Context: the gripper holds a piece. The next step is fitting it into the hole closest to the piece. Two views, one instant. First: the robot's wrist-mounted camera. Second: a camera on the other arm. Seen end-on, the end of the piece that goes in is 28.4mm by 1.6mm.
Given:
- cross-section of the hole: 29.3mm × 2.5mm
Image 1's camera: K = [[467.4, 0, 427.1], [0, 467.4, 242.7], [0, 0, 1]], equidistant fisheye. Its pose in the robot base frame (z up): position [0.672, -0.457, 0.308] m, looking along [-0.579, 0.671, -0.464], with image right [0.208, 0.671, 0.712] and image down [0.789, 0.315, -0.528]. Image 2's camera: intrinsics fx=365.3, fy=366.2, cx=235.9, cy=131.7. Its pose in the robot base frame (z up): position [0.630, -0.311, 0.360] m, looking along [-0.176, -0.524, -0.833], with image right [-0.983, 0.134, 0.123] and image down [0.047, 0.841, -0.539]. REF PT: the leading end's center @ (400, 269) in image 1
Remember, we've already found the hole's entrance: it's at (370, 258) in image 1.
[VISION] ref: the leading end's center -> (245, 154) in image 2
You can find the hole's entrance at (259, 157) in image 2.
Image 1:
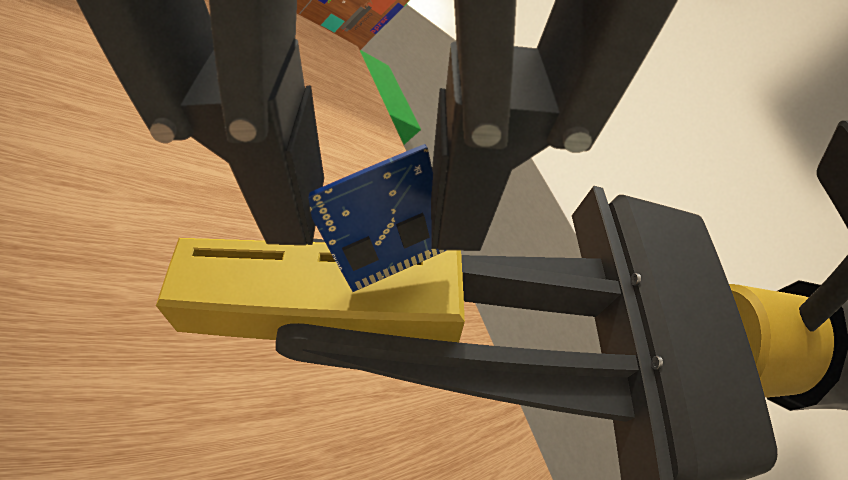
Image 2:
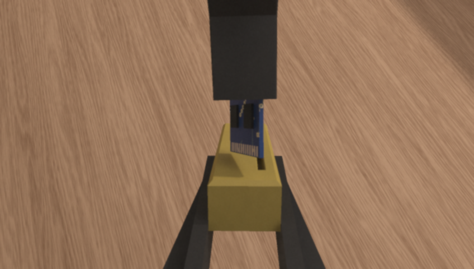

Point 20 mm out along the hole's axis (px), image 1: (366, 212)
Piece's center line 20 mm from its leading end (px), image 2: (245, 101)
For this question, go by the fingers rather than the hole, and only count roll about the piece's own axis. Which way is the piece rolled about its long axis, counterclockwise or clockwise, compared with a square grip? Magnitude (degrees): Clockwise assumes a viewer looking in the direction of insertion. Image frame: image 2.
Counterclockwise, 23°
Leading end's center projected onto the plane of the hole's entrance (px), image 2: (245, 164)
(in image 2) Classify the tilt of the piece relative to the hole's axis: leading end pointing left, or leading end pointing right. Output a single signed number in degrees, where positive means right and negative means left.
1
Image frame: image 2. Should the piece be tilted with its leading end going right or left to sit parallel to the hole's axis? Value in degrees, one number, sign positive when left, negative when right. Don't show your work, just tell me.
1
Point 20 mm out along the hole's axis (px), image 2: (260, 108)
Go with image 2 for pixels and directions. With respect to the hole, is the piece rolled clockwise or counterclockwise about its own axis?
Counterclockwise
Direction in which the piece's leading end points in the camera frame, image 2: [0.01, 1.00, 0.04]
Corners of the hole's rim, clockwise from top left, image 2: (255, 146), (261, 146), (264, 169), (257, 169)
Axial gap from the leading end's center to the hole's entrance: 3.8 mm
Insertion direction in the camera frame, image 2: [0.00, 0.97, 0.25]
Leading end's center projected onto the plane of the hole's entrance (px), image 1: (399, 276)
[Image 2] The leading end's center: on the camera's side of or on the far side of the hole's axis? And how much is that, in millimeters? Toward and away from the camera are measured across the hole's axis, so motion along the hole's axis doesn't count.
Camera's side, 8.8 mm
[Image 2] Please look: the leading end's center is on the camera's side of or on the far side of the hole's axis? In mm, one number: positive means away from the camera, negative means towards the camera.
-8.8
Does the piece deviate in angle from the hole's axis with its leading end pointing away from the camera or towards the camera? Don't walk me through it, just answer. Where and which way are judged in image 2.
Towards
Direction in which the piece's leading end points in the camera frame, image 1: [0.15, 0.58, 0.80]
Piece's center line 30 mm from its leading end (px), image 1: (373, 195)
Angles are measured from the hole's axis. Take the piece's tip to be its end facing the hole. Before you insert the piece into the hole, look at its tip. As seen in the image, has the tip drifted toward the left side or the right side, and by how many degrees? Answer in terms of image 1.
The right side, 12 degrees
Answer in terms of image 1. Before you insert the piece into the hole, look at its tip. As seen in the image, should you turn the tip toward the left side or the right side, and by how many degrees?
The left side, 12 degrees
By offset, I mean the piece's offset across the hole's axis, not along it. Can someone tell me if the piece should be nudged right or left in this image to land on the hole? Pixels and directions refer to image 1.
It should be nudged left.
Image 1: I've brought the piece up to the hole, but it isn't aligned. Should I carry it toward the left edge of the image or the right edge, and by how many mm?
The left edge, 8.2 mm
